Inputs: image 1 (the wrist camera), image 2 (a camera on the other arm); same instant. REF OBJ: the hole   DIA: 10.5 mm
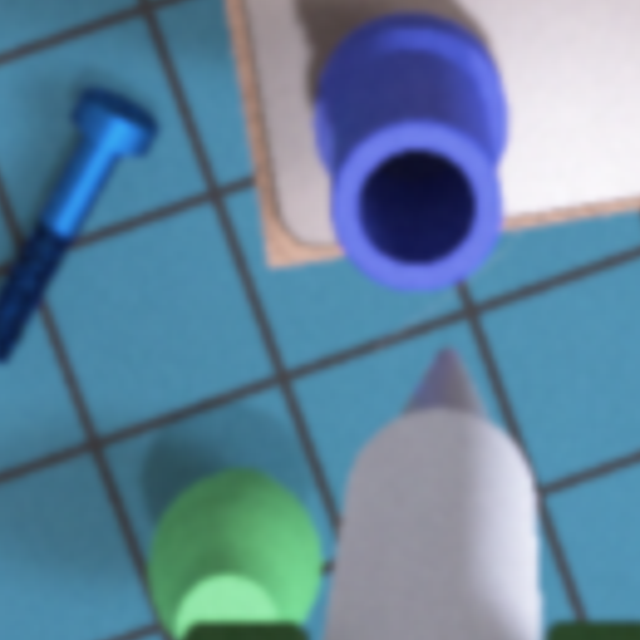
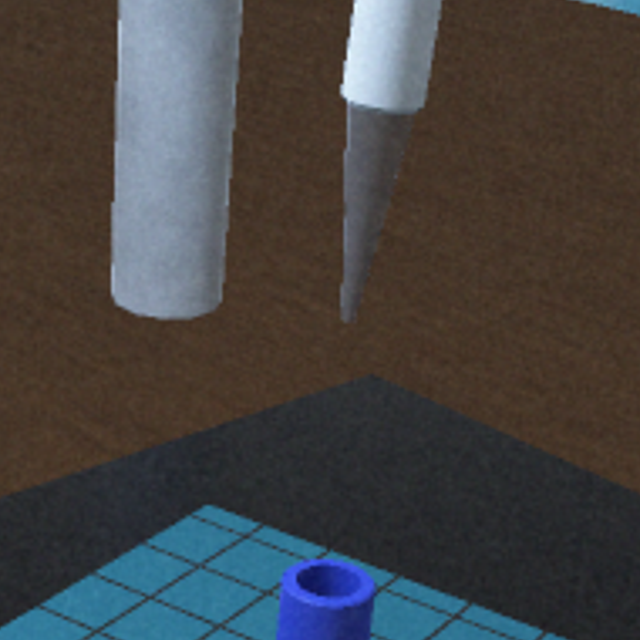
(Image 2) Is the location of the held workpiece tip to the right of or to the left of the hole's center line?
Left
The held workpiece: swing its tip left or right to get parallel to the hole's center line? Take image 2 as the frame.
Right
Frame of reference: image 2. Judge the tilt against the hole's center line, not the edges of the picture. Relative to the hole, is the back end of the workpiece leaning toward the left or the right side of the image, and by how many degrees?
Toward the right side, 3 degrees
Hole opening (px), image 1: (417, 207)
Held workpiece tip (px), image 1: (447, 360)
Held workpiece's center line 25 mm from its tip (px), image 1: (441, 466)
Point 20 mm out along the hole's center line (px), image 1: (420, 269)
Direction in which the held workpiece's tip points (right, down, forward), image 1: [0.00, -0.06, 1.00]
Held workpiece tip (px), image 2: (348, 319)
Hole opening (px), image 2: (328, 581)
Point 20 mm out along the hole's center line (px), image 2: (340, 468)
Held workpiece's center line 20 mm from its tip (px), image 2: (369, 185)
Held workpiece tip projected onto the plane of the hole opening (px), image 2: (321, 583)
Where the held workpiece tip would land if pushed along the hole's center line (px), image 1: (434, 207)
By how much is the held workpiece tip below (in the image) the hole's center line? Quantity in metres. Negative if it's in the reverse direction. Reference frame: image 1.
0.0000
